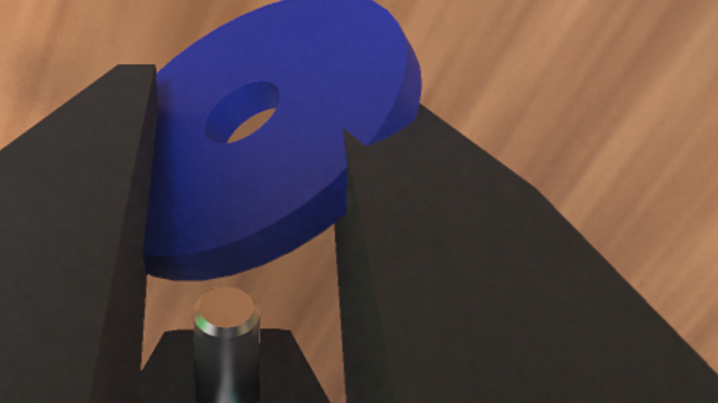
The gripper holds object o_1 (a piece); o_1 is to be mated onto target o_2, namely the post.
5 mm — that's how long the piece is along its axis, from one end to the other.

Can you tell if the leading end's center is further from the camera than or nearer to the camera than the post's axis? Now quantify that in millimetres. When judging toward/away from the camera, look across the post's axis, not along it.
Nearer, 4.4 mm

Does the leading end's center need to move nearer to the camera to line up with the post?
No

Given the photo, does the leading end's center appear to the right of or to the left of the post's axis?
Right

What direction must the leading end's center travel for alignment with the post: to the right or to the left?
Left

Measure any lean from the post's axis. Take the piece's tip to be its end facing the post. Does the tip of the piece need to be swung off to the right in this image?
No.

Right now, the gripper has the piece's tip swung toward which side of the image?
Right

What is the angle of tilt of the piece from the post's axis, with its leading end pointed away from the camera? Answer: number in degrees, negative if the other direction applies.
0
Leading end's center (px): (260, 138)
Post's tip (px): (226, 306)
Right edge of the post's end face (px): (253, 306)
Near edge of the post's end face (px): (226, 327)
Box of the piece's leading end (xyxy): [110, 19, 422, 282]
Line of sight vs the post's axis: 43°
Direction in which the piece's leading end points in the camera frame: [0.47, 0.74, 0.49]

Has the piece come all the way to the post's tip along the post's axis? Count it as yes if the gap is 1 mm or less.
No
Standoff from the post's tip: 33.5 mm
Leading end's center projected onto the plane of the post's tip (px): (258, 331)
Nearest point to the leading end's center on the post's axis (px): (224, 115)
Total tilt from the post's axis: 29°
